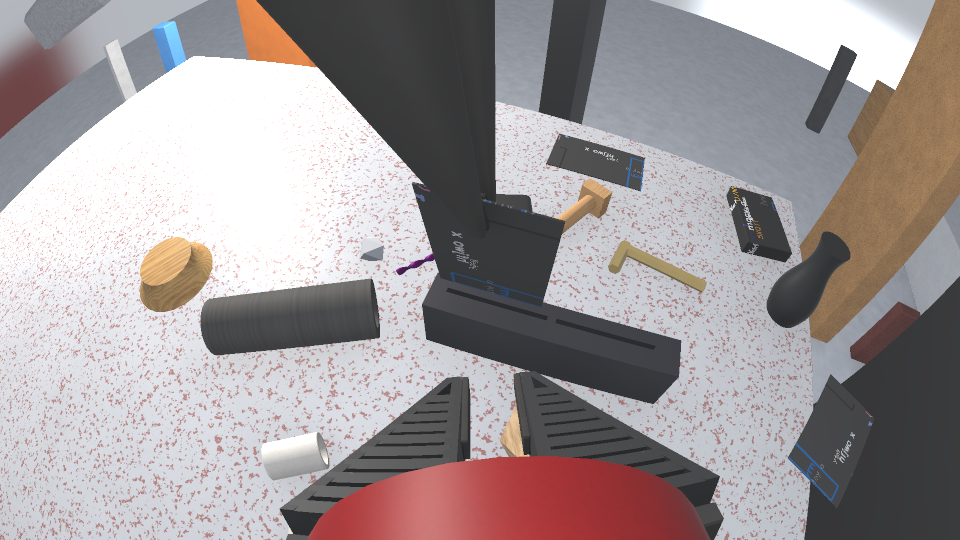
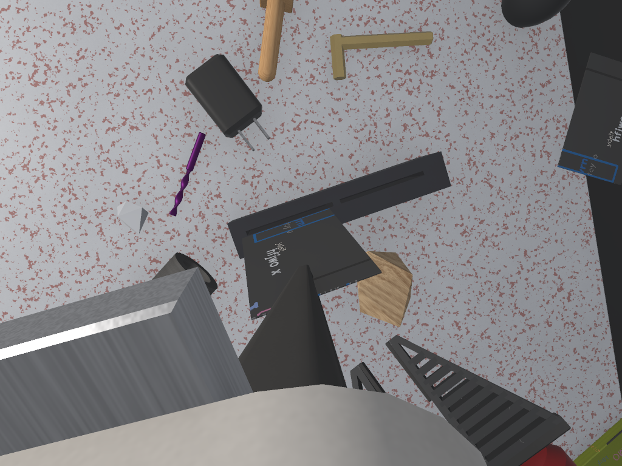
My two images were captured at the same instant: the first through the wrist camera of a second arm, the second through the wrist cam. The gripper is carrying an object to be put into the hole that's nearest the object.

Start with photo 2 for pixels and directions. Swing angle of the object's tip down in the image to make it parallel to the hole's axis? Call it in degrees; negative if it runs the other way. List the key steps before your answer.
Tip at (286, 223)
50 mm back along its center line: (301, 258)
If it were straight, that would be at (290, 230)
The difference has a component of 28.0 px down in the image
At about 2.13 px/mm, that's 28.0 / 2.13 = 13.1 mm
Its rear end leans asin(13.1 / 50) = 15° that way, so its tip points up in the image
Answer: 15
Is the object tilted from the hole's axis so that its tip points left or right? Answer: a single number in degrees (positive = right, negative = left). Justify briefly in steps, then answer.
Tip at (286, 223)
50 mm back along its center line: (301, 258)
If it were straight, that would be at (290, 230)
The difference has a component of 10.9 px right
At about 2.14 px/mm, that's 10.9 / 2.14 = 5.1 mm
Its rear end leans asin(5.1 / 50) = 6° that way, so its tip points left
Answer: -6
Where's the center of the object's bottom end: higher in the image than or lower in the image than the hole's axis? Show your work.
Tip at (286, 223), hole at (290, 218)
Gap along the axis ≈ 10.7 mm
Pushed straight in, it lands at (285, 222)
Its miss has a component of 4.0 px down in the image
Scale that way ≈ 1.63 px/mm
Offset = 4.0 / 1.63 = 2.5 mm
Answer: Lower
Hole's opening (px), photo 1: (496, 303)
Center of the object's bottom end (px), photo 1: (490, 292)
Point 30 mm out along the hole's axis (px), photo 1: (500, 267)
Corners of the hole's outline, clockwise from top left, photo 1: (447, 287), (547, 316), (546, 320), (445, 291)
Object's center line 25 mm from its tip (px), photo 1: (489, 272)
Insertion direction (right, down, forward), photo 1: [-0.05, 0.63, 0.77]
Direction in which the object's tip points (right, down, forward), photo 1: [0.03, 0.40, 0.92]
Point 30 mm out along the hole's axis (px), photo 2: (292, 221)
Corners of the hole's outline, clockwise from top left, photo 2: (245, 231), (332, 201), (333, 206), (247, 235)
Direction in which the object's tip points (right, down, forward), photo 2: [-0.20, -0.35, 0.92]
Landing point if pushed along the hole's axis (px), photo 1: (489, 304)
